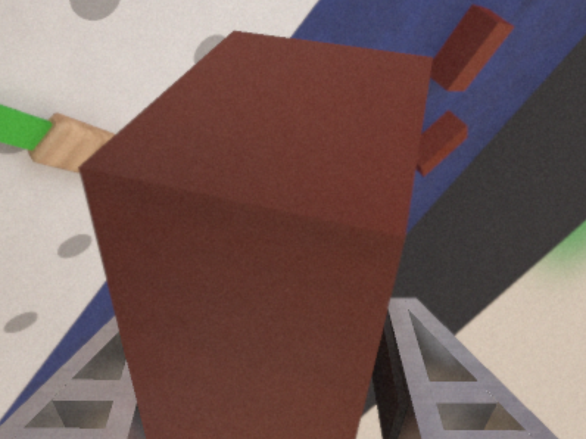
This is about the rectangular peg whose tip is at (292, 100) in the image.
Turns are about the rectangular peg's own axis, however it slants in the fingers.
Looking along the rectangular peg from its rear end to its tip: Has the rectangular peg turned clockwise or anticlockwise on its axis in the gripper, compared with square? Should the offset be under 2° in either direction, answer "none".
anticlockwise
